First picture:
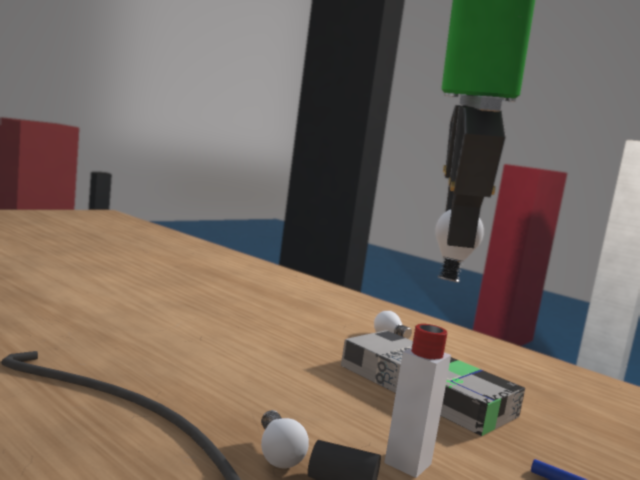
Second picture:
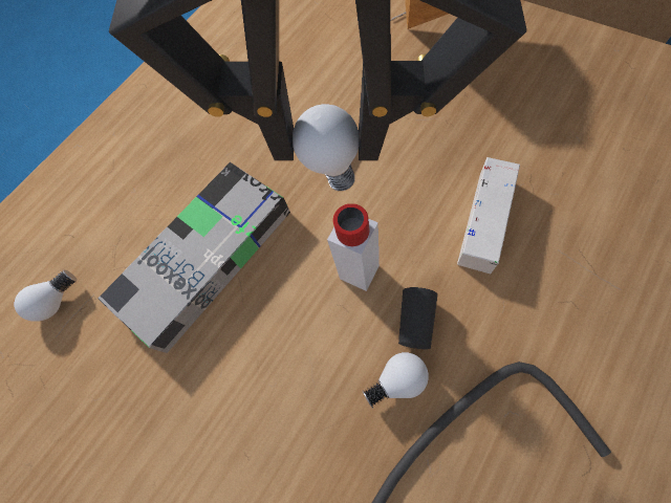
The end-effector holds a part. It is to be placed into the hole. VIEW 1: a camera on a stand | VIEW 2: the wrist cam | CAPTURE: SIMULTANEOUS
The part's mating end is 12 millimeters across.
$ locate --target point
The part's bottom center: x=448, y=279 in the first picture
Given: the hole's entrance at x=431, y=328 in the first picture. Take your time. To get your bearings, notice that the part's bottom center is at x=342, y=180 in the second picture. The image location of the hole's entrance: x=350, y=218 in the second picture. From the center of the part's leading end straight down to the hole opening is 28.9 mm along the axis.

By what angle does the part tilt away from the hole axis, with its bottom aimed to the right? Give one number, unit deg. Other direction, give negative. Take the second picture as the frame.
8
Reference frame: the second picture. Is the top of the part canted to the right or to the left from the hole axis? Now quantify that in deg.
left, 8 deg
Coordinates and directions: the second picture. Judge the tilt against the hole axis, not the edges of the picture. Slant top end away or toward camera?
toward
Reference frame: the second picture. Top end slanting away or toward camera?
away
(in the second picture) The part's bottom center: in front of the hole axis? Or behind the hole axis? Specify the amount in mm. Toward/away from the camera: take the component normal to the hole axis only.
behind, 5 mm
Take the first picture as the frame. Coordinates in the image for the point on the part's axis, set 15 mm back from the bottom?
x=454, y=253
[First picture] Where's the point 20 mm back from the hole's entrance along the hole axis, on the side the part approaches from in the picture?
x=437, y=294
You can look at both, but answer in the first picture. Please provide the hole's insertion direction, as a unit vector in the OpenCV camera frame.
[-0.13, 0.98, 0.17]
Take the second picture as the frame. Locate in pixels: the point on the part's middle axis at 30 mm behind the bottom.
x=323, y=134
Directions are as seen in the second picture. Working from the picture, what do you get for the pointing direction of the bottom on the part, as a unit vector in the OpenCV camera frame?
[0.24, 0.43, 0.87]
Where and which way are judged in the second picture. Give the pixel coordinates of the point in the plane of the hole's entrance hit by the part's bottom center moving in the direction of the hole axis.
x=347, y=211
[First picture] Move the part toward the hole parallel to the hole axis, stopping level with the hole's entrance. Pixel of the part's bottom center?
x=439, y=329
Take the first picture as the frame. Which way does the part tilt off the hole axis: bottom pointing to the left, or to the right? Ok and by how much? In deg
left, 3 deg
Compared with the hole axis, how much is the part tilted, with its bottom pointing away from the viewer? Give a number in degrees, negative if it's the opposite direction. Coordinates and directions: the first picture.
-9
